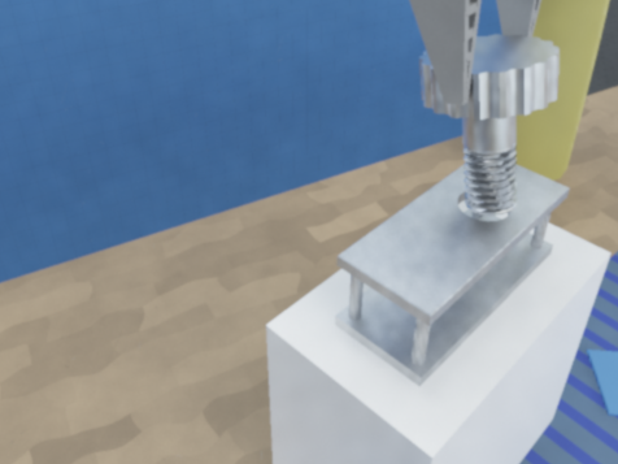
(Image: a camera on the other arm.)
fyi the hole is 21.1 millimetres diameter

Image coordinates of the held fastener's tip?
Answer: (490, 204)
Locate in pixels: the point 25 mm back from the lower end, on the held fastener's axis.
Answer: (489, 146)
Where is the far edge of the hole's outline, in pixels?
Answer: (486, 189)
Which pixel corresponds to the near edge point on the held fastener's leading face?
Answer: (488, 215)
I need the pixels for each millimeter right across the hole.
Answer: 2.6
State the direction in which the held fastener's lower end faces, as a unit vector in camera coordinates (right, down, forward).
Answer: [0.13, 0.90, 0.41]
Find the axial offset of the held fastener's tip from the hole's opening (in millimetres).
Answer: 4
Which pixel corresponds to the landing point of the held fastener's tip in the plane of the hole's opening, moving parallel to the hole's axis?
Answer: (489, 211)
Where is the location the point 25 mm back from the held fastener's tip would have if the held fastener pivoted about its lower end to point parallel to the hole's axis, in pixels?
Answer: (501, 151)
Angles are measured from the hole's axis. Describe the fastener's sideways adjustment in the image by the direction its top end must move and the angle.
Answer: Right, 11°
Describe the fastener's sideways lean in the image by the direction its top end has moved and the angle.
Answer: Left, 11°
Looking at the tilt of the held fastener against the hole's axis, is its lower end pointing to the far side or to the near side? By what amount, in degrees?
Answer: 7° to the near side
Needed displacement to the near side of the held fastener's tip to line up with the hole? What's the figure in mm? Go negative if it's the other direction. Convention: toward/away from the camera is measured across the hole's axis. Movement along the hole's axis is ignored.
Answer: -4
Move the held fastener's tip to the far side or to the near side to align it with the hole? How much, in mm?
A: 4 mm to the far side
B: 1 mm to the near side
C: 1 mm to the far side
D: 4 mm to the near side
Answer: A
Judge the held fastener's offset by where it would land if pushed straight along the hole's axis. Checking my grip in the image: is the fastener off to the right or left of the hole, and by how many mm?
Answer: Right, 3 mm
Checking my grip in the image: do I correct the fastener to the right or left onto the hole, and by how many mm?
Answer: Left, 3 mm
